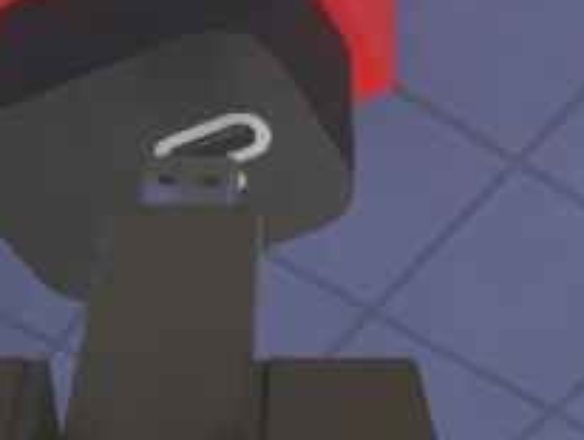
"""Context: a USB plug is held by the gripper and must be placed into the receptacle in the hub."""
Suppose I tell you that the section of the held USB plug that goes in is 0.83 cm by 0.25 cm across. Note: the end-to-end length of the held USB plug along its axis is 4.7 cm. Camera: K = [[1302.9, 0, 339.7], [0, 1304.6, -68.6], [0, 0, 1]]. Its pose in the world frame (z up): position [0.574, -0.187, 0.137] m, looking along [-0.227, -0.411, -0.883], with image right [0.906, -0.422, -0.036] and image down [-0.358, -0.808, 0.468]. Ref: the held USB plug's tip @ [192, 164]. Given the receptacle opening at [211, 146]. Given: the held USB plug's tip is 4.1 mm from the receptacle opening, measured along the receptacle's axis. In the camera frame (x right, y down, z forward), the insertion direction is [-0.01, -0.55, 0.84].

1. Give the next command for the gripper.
Twist the USB plug 27° counterclockwise, as seen from its rear end. Shift the USB plug 1.5 mm right and 1.5 mm away from the camera. Then slide it straight in.
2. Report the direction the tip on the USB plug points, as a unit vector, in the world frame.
[0.00, 0.10, -1.00]
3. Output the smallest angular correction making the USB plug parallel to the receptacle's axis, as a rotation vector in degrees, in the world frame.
[0, 0, 0]
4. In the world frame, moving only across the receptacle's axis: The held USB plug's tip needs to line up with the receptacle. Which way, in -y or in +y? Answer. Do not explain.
-y
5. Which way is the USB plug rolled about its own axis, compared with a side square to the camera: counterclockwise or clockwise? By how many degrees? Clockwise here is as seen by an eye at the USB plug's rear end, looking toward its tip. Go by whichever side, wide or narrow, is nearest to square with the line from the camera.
counterclockwise, 8°
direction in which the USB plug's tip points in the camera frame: [-0.01, -0.55, 0.84]
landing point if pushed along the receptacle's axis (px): [196, 132]
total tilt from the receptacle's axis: 0°
